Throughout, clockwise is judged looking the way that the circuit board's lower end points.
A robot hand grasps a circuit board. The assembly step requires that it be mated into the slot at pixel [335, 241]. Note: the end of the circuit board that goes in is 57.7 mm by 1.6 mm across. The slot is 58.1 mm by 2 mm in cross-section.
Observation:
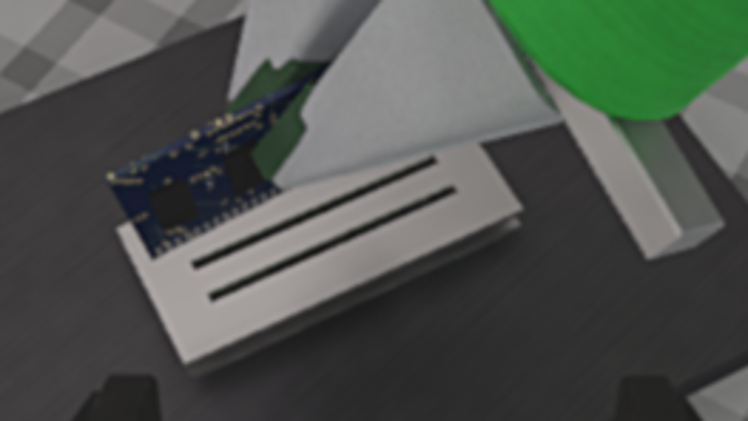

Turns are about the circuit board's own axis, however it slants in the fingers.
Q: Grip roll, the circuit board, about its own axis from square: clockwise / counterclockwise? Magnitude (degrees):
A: counterclockwise, 1°
